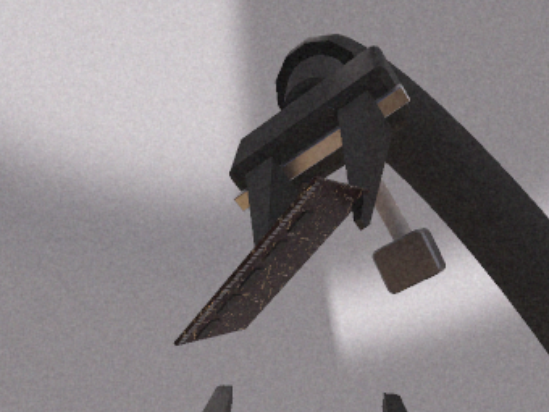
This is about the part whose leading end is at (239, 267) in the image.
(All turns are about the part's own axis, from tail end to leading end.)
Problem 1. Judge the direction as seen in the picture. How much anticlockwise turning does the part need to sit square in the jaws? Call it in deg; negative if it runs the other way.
-16
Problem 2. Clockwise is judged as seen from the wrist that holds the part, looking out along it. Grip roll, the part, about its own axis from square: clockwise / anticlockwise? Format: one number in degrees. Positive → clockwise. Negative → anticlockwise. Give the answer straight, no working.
16
